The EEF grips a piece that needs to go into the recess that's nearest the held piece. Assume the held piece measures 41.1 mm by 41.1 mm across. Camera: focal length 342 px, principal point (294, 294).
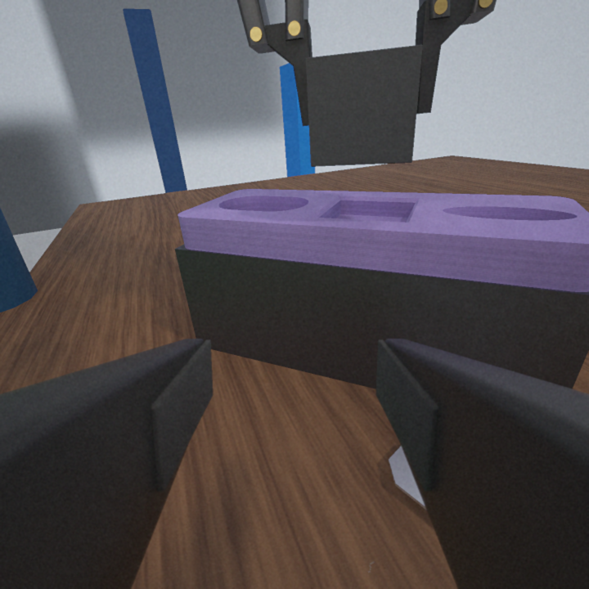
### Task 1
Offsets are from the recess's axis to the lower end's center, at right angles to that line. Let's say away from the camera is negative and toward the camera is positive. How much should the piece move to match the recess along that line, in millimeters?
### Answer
-15.5 mm

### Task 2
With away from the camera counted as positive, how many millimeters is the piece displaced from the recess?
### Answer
-15.5 mm

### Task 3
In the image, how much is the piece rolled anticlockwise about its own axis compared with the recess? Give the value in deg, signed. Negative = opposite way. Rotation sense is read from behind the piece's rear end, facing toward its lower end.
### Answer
11

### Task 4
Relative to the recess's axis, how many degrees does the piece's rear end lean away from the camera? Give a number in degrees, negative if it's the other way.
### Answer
-1

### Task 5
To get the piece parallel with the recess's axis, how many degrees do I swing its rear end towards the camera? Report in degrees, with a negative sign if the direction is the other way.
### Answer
-1

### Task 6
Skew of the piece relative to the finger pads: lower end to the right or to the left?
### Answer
left

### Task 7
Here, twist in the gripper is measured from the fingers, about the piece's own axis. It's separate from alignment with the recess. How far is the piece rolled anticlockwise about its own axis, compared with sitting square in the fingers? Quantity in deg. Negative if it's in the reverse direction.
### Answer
-6

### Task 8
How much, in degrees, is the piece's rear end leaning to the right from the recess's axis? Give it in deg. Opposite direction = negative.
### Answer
0

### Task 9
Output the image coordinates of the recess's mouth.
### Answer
(368, 207)

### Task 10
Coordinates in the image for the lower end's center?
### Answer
(362, 157)

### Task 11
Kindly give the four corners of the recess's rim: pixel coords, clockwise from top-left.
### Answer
(315, 216), (340, 196), (415, 199), (404, 221)

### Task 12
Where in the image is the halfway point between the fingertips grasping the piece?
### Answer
(363, 119)

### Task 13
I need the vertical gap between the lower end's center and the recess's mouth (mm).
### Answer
26.8 mm

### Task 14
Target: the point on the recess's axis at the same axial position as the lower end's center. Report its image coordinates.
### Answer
(370, 153)

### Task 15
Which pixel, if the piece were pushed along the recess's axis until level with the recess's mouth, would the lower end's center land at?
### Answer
(360, 215)
